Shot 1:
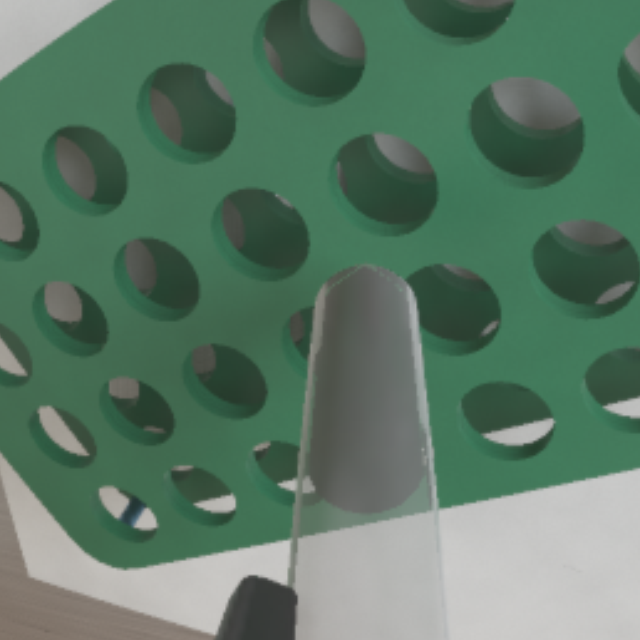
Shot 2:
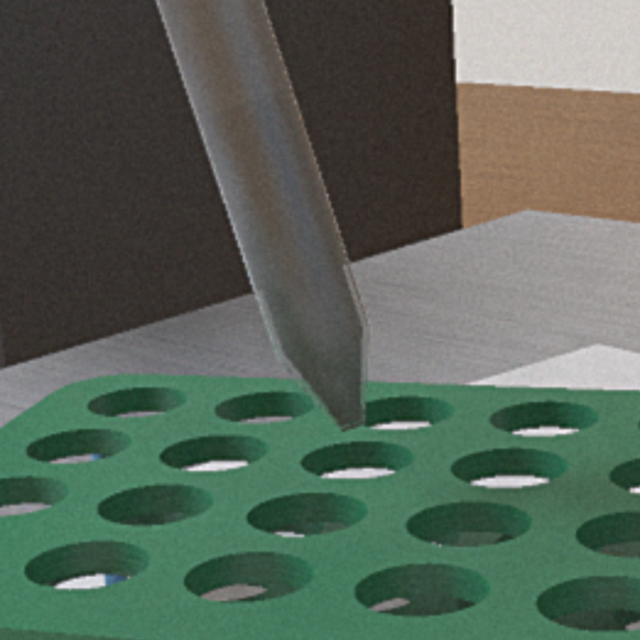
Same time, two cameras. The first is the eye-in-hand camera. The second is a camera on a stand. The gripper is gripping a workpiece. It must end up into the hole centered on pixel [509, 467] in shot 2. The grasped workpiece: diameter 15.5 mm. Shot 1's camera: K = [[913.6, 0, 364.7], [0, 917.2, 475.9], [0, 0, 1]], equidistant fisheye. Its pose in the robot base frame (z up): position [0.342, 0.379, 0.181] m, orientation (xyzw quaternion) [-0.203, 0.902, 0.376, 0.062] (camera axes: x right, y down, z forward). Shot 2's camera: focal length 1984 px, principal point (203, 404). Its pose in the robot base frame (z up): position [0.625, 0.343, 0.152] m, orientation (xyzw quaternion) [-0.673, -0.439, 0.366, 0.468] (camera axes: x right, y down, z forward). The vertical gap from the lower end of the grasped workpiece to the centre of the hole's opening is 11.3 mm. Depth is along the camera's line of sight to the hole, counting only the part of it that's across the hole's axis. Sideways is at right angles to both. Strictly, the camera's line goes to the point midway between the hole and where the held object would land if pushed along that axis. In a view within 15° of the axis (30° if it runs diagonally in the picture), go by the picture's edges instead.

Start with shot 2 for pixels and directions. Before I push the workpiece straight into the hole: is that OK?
Not yet. Swing the workpiece's tail end 15° right and 7° toward the camera, pivoting on its leading end. Shift the workpiece 24.8 mm right and 9.8 mm away from the camera. Then guide it straight in.
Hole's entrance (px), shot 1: (327, 348)
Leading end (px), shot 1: (365, 274)
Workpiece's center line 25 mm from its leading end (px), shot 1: (365, 347)
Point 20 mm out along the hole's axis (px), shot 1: (294, 411)
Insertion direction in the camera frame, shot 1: [0.26, -0.65, 0.71]
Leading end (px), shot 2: (351, 427)
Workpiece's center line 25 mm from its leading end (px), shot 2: (302, 278)
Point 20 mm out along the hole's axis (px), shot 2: (504, 349)
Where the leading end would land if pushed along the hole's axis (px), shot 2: (356, 494)
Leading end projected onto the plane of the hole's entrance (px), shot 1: (382, 242)
